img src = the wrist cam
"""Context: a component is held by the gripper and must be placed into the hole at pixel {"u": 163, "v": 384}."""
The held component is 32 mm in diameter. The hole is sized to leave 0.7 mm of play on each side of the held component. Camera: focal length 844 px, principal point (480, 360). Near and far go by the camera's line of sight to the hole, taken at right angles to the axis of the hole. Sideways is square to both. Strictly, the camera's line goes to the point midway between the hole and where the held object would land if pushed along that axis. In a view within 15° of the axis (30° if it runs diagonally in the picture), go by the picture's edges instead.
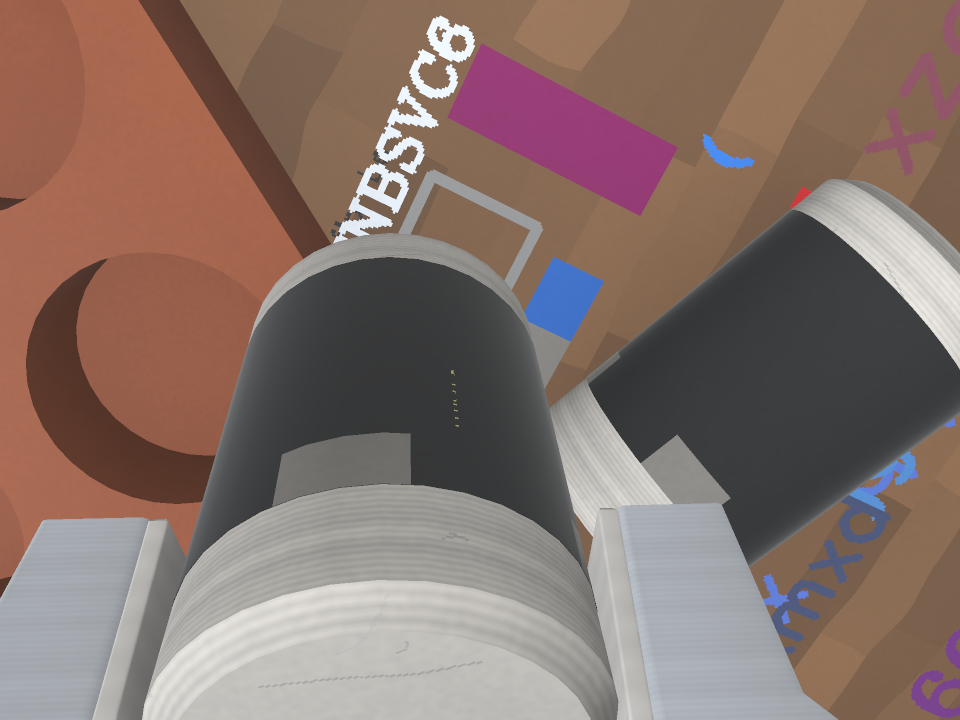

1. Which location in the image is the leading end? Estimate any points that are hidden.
(394, 351)
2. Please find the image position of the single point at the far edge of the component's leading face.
(335, 432)
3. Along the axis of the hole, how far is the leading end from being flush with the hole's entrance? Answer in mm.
6.2 mm
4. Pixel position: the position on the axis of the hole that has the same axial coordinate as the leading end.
(146, 403)
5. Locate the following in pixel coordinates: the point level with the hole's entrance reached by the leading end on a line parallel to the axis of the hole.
(397, 336)
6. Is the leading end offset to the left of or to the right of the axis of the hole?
right
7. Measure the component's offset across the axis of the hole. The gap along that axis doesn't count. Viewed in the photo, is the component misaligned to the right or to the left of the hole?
Right
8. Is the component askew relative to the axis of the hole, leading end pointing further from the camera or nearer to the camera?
nearer
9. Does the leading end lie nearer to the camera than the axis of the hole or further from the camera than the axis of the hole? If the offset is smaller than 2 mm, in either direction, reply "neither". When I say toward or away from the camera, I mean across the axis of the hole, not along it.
nearer
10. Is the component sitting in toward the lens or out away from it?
in
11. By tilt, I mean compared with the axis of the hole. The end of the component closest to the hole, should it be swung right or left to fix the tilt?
It should be swung right.
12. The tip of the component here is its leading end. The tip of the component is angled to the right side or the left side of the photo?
It is angled to the left side.
